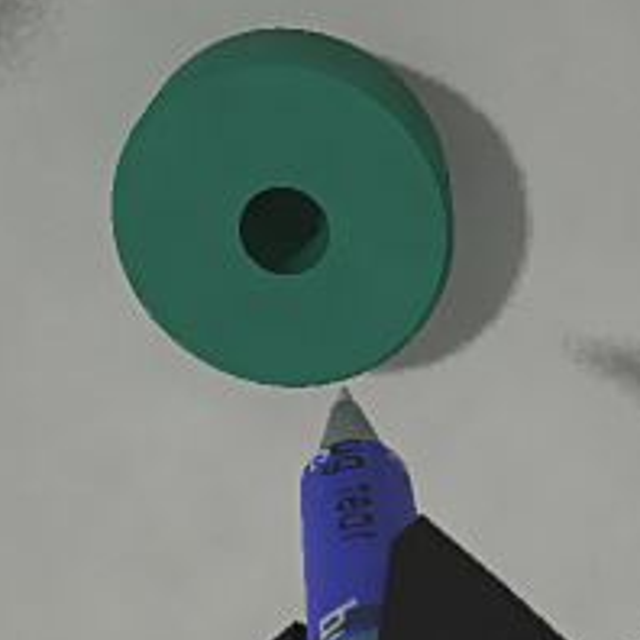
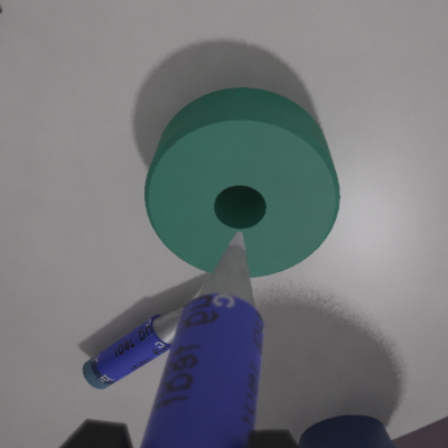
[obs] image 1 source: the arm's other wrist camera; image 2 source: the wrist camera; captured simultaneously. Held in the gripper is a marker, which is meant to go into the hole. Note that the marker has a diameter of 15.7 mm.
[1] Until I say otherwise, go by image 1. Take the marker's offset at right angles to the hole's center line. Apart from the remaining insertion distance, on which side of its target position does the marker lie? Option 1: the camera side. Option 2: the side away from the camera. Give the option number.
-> 2
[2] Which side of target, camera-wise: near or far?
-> Far.
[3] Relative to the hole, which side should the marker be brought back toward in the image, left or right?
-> Left
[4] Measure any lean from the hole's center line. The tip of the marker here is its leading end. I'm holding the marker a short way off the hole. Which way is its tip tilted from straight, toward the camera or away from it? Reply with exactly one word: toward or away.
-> away
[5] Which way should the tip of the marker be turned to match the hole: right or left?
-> Right
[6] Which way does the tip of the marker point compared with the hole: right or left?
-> Left
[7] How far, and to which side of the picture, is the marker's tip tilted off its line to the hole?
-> 5° to the left
